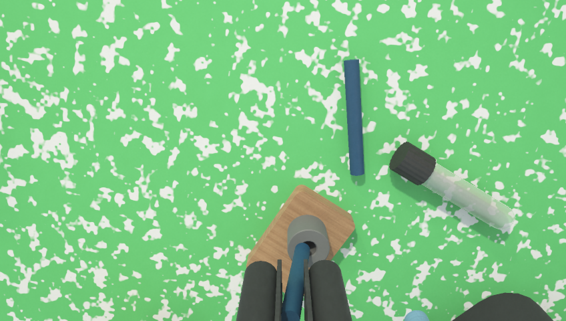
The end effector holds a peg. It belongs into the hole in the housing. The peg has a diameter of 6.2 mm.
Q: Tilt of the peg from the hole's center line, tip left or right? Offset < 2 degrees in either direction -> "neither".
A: right
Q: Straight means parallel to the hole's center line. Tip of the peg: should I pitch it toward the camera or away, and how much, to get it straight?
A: Toward, 3.4°
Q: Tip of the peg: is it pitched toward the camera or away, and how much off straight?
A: Away, 3.4°
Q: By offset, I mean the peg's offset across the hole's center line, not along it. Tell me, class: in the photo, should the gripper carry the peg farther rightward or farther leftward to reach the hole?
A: It should carry it farther rightward.
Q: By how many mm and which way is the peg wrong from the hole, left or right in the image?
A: 2.5 mm left
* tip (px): (302, 249)
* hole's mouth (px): (308, 249)
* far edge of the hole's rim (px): (309, 256)
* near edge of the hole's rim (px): (307, 241)
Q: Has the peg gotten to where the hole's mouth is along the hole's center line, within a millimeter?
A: yes
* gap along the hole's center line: 0.5 mm
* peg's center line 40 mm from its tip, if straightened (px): (306, 309)
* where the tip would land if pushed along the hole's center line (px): (302, 249)
